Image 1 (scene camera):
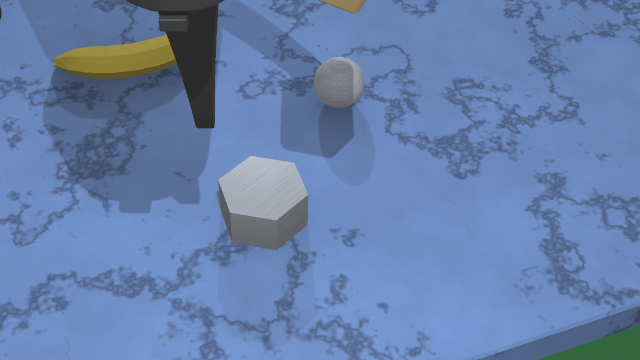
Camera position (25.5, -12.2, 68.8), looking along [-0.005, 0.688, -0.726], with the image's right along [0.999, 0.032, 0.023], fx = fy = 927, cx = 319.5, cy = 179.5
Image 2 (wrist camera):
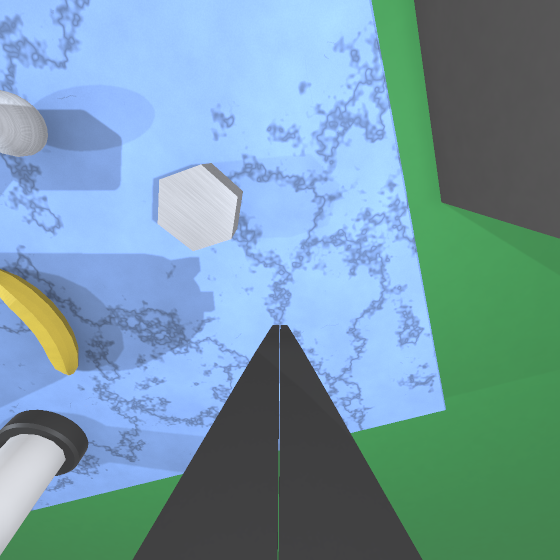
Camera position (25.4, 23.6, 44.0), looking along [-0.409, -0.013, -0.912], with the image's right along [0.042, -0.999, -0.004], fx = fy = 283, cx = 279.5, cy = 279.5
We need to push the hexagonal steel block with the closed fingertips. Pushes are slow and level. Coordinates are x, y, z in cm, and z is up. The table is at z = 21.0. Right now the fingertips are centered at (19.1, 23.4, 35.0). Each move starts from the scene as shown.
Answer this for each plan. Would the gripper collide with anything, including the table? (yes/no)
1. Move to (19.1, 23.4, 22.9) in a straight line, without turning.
no
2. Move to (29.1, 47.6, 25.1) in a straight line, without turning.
no
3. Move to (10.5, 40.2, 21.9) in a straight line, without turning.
no
